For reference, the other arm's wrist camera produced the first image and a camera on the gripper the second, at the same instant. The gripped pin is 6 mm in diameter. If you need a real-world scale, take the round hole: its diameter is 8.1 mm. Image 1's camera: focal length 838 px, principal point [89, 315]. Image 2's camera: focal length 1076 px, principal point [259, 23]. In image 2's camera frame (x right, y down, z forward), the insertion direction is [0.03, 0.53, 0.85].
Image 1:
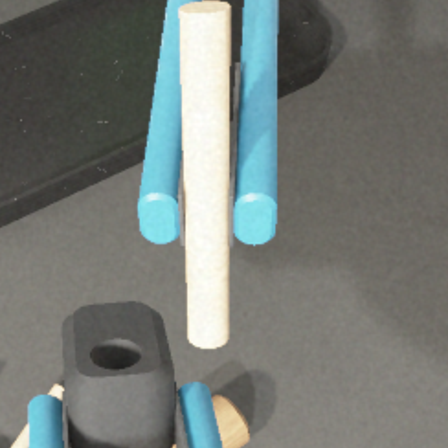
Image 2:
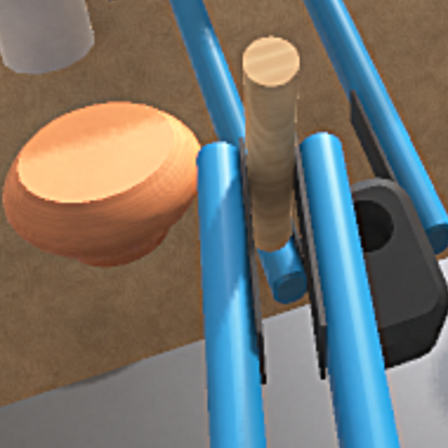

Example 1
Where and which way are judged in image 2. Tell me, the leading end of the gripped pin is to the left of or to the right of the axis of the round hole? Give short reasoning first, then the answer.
Tip at [269, 231], round hole at [365, 225]
Gap along the axis ≈ 3.5 mm
Pushed straight in, it lands at [270, 240]
Its miss has a component of 94.5 px to the left
Scale that way ≈ 6.83 px/mm
Offset = 94.5 / 6.83 = 13.8 mm
Answer: left
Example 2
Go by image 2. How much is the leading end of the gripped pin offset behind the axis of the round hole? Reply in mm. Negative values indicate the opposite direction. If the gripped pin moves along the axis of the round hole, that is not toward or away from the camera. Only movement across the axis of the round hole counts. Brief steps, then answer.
Image 2: tip at [269, 231], round hole at [365, 225]
Image 1: tip at [208, 336], round hole at [115, 354]
Let g be the gap along the axis, d the offset away from image 2's camera, and s the offset to the right in image 2
s ≈ -13.9 mm
In image 2 it looks -3.1 mm out along the axis: 0.37 g + 0.92 d + 0.11 s = -3.1
In image 1 it looks 1.9 mm out along the axis: 0.81 g - 0.55 d + 0.2 s = 1.9
Solving: g = 3.6 mm, d = -3.2 mm
Answer: -3.2
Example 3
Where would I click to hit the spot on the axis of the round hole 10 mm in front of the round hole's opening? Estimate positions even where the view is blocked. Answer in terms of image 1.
[112, 299]
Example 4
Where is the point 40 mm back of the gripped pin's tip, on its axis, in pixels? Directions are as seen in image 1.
[205, 74]
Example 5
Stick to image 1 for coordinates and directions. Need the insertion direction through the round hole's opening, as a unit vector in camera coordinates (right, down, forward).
[0.06, 0.83, 0.55]
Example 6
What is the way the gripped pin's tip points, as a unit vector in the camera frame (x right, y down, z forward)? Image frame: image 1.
[0.09, 0.83, 0.55]
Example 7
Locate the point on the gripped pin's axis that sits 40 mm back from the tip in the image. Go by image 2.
[270, 98]
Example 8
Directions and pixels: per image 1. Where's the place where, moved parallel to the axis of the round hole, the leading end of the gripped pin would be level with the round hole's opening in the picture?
[208, 355]
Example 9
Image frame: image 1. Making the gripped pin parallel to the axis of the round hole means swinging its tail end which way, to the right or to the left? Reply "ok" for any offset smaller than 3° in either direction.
ok
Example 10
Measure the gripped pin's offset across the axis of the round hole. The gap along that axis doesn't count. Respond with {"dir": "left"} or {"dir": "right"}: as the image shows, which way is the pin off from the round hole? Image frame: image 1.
{"dir": "right"}
